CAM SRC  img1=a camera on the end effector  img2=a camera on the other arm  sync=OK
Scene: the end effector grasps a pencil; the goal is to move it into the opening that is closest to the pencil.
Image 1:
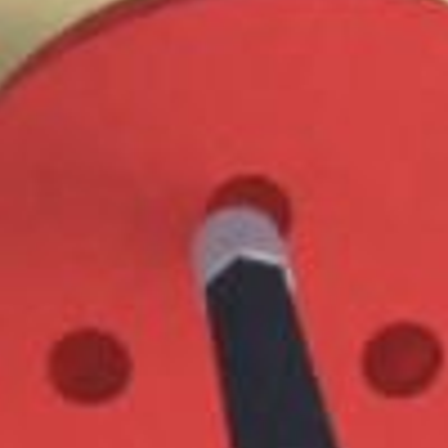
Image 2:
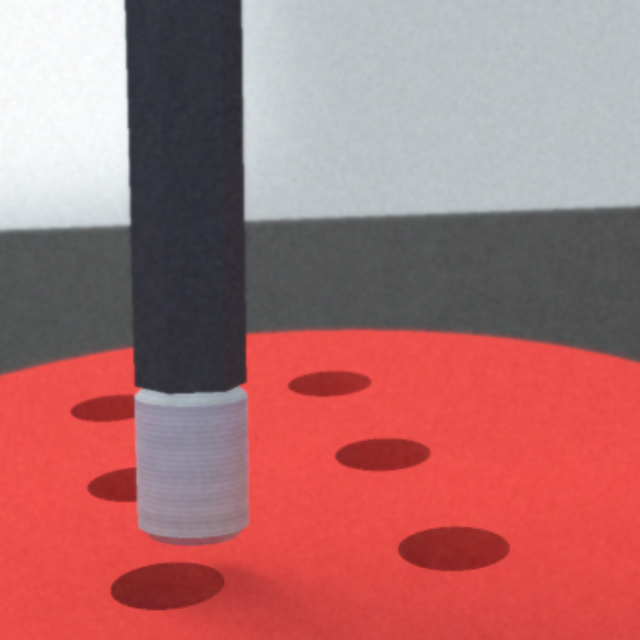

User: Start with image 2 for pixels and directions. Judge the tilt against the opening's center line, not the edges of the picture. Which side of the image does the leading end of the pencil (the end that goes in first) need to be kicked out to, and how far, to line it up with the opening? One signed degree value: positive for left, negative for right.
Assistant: -4°
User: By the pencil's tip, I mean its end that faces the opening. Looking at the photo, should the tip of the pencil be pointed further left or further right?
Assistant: It should be pointed further right.
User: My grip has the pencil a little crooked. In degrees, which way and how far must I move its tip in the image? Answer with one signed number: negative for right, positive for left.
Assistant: -4°
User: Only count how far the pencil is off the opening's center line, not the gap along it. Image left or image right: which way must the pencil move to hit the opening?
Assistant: Image left
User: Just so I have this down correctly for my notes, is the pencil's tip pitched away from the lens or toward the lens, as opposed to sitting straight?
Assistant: Toward
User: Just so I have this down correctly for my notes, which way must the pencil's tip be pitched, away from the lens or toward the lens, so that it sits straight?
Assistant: Away
